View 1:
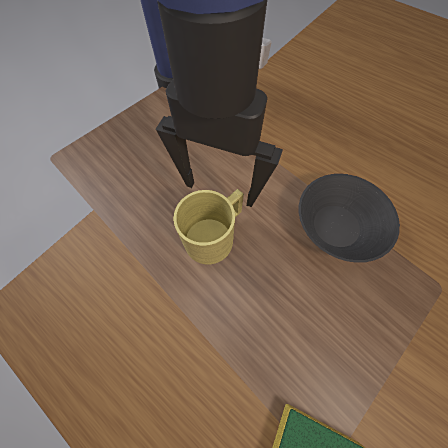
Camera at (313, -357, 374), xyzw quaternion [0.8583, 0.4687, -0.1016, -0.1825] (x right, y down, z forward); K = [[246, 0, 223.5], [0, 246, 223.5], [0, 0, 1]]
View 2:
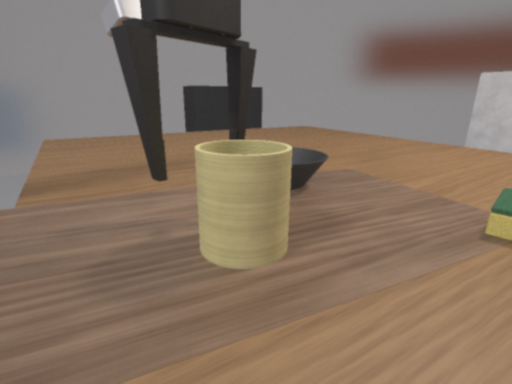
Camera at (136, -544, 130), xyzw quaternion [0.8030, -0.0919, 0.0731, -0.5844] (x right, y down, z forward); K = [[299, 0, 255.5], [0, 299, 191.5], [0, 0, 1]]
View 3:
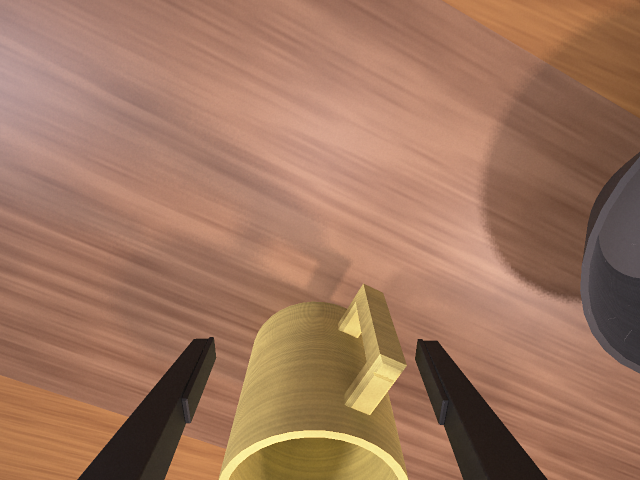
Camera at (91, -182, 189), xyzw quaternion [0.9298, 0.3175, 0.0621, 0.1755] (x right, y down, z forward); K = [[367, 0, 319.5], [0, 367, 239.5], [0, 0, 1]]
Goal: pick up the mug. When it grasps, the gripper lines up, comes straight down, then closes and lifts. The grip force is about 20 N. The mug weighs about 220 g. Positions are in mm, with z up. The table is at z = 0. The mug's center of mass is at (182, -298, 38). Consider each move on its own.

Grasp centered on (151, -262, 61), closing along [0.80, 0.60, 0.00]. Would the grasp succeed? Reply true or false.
true

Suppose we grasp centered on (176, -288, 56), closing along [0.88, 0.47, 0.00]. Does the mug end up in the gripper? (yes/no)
yes

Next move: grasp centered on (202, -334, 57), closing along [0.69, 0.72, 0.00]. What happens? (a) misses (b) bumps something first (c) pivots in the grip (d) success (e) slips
e

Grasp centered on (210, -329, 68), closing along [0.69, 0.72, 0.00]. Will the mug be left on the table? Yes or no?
Yes

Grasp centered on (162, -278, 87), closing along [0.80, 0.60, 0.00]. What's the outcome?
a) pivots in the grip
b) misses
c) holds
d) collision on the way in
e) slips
e

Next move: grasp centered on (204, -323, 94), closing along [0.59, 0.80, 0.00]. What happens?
The fingers miss it, and close on air.

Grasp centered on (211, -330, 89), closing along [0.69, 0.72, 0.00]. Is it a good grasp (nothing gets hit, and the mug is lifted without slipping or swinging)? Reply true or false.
false

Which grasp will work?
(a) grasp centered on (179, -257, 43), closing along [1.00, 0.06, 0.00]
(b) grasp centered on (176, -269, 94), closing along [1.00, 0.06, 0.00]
(a)
